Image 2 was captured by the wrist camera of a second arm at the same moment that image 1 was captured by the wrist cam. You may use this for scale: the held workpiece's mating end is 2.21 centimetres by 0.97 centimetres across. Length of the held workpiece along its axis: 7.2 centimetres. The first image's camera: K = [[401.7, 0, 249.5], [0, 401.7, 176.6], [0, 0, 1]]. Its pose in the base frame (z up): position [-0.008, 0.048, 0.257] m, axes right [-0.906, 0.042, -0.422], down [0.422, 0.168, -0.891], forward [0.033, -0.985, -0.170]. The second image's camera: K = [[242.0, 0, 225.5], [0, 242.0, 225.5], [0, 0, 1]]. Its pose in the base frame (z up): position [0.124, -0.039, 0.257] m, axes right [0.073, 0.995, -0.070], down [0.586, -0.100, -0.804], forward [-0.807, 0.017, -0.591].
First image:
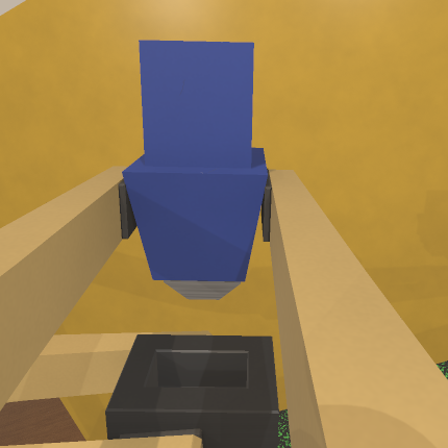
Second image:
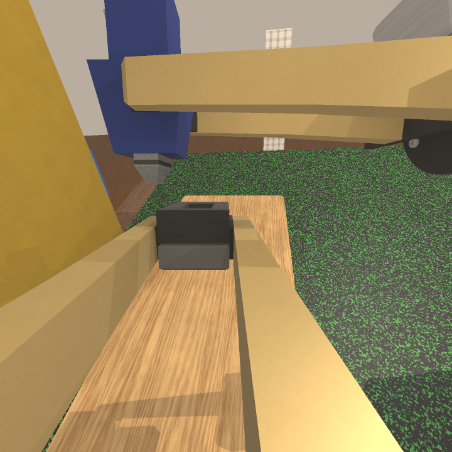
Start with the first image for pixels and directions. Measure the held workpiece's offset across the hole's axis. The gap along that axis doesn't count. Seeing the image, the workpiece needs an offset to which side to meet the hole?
The left

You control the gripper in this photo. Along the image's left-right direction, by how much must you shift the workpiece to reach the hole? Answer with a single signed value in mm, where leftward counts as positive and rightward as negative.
+2 mm

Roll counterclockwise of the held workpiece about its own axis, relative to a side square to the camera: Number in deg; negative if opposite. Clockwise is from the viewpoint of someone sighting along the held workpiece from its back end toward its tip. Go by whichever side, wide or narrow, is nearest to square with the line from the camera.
-7

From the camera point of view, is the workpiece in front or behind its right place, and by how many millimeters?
Behind, 19 mm

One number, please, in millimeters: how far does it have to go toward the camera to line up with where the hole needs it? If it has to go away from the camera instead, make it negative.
+19 mm
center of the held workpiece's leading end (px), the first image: [204, 295]
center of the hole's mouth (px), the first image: [199, 367]
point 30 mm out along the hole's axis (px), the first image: [197, 264]
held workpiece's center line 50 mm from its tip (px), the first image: [202, 131]
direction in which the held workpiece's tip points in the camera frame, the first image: [-0.02, 0.97, 0.26]
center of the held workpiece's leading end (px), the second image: [155, 183]
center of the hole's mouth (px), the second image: [198, 205]
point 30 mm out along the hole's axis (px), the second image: [197, 136]
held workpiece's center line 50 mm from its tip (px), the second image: [149, 60]
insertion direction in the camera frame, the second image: [0.00, 0.98, 0.18]
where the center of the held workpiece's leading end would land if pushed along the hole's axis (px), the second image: [156, 205]
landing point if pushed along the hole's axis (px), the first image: [204, 323]
